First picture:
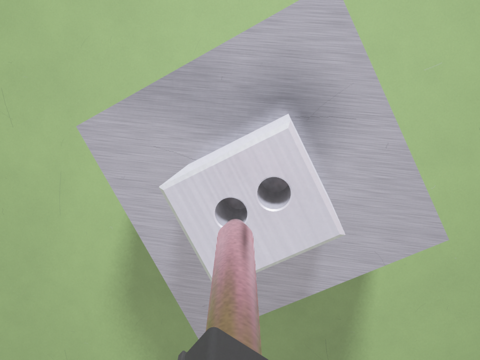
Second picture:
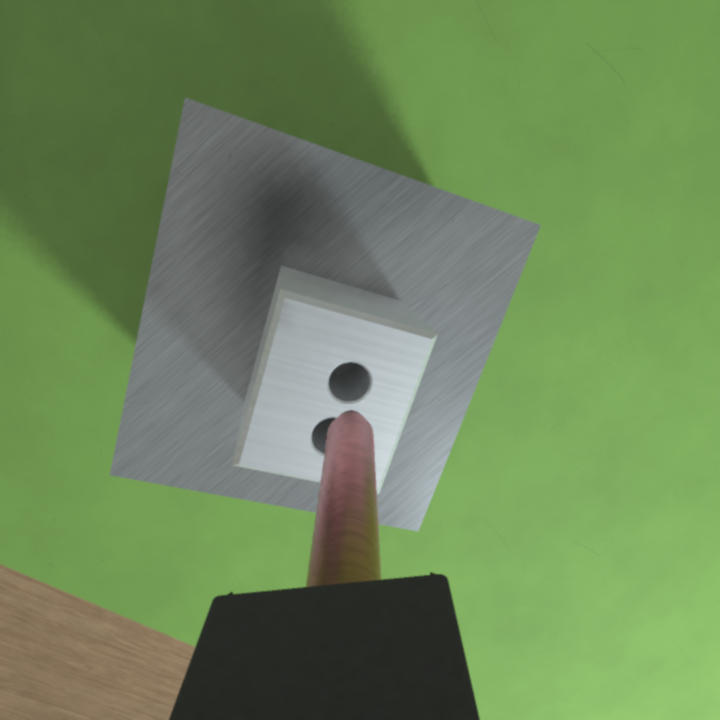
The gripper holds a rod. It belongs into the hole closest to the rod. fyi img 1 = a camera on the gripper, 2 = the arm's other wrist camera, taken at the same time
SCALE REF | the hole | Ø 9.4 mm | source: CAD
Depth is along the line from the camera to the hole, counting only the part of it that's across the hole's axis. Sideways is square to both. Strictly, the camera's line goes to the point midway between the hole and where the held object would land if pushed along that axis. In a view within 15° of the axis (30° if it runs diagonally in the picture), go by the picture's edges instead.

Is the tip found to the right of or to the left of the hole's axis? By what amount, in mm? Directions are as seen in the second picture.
2.3 mm left
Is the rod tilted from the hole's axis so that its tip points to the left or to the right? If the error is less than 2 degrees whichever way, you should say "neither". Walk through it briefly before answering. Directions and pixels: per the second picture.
Tip at (351, 422)
30 mm back along its center line: (346, 518)
If it were straight, that would be at (379, 516)
The difference has a component of 31.2 px to the left
At about 7.29 px/mm, that's 31.2 / 7.29 = 4.3 mm
Its back end leans asin(4.3 / 30) = 8° that way, so its tip points to the right
Final answer: right
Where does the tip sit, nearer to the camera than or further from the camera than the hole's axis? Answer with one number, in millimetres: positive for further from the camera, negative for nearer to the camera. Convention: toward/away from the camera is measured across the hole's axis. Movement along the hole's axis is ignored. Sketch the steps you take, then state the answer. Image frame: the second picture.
The second picture: tip at (351, 422), hole at (349, 382)
The first picture: tip at (235, 228), hole at (230, 213)
Let g be the gap along the axis, d the offset away from the second picture's camera, and s the offset to the right in the second picture
s ≈ -2.3 mm
In the second picture it looks 7.4 mm out along the axis: 0.38 g + 0.93 d + 0.03 s = 7.4
In the first picture it looks 3.0 mm out along the axis: 0.33 g - 0.94 d - 0.1 s = 3.0
Solving: g = 14.5 mm, d = 2.1 mm
Final answer: +2.1
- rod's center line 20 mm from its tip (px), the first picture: (234, 273)
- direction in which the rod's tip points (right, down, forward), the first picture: [0.00, -0.32, 0.95]
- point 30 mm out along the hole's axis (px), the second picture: (372, 447)
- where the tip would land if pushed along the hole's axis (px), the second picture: (342, 394)
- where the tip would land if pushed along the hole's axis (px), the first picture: (241, 211)
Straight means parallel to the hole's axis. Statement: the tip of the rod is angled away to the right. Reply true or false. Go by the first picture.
false
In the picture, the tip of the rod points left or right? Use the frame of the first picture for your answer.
left
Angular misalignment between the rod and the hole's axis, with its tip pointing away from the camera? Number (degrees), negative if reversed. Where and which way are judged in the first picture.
-3
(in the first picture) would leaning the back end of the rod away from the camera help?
no
